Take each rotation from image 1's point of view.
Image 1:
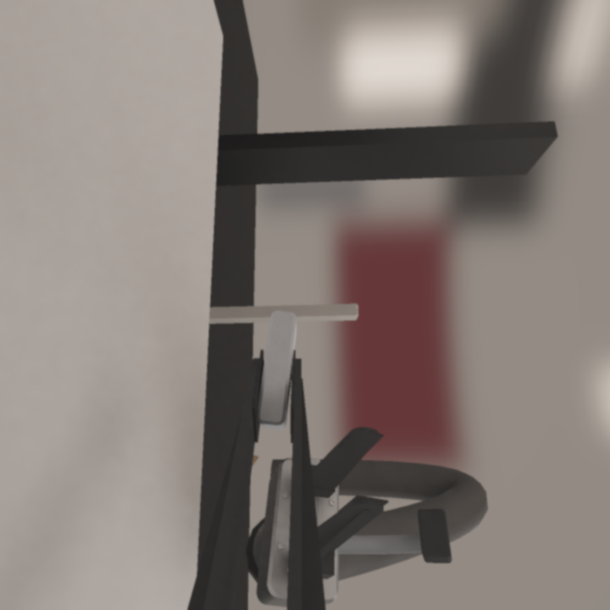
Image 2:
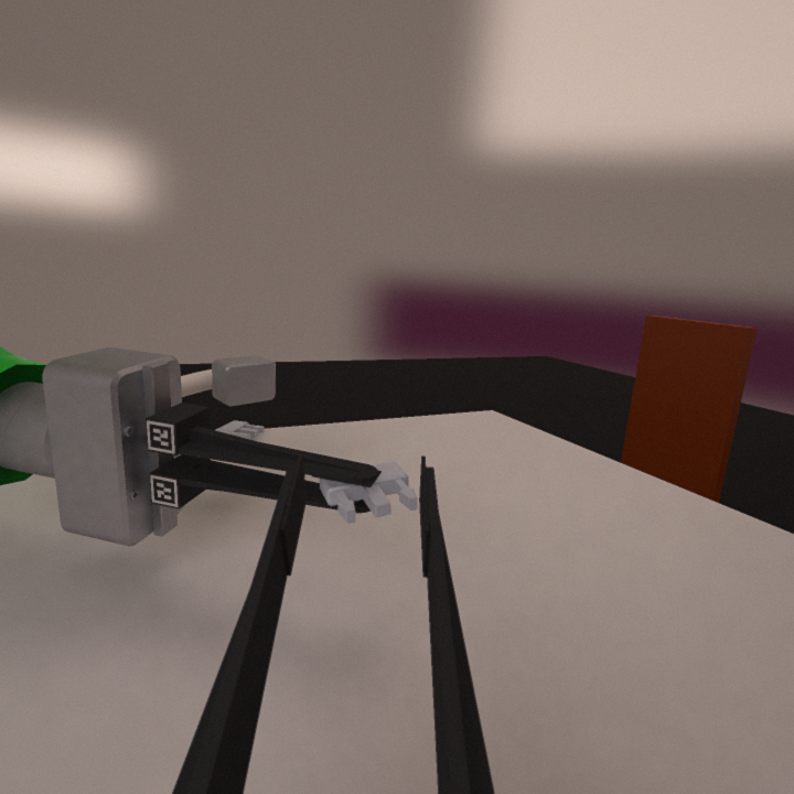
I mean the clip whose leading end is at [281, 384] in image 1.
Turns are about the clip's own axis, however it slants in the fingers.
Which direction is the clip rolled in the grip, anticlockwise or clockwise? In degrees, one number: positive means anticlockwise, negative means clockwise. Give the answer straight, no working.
-5
